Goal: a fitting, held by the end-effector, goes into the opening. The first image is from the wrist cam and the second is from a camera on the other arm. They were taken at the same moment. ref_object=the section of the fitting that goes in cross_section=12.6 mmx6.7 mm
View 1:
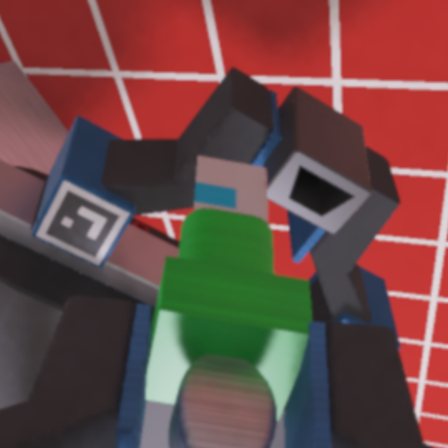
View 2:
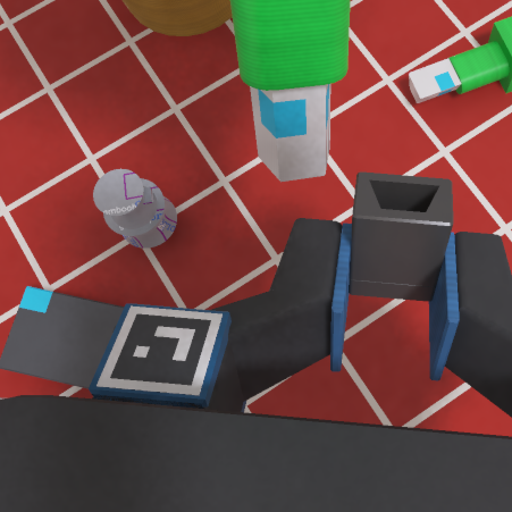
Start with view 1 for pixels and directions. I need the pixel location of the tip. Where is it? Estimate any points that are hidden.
[228, 177]
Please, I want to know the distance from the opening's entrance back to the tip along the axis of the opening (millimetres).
7 mm
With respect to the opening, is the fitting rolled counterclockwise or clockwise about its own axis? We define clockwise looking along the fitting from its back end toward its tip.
counterclockwise
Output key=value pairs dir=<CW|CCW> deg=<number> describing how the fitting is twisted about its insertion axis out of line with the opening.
dir=CCW deg=20
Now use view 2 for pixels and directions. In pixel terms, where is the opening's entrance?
[403, 196]
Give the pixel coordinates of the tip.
[298, 166]
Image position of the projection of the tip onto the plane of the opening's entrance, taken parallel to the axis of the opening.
[300, 195]
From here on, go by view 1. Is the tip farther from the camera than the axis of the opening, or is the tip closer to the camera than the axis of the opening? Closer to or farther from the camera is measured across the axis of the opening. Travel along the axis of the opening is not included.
closer
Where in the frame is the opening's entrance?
[316, 194]
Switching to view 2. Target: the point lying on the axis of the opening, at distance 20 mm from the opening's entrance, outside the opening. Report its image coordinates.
[418, 100]
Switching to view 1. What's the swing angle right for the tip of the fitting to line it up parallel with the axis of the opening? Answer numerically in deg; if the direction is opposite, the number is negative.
1
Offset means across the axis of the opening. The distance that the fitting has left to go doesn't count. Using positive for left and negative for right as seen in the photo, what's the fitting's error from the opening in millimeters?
+16 mm
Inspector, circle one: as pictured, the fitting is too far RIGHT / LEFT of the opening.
Left
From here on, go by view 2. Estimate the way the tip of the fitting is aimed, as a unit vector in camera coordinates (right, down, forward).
[-0.04, 0.59, 0.81]
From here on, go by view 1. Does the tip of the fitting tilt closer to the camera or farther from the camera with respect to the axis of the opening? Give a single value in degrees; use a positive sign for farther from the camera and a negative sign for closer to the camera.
1
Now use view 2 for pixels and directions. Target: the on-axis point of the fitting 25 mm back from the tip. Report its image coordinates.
[291, 16]
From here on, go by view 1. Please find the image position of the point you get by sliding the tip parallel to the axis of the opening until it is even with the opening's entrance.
[229, 156]
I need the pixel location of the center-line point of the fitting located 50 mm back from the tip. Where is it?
[223, 370]
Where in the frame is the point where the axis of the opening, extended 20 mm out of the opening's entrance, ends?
[320, 260]
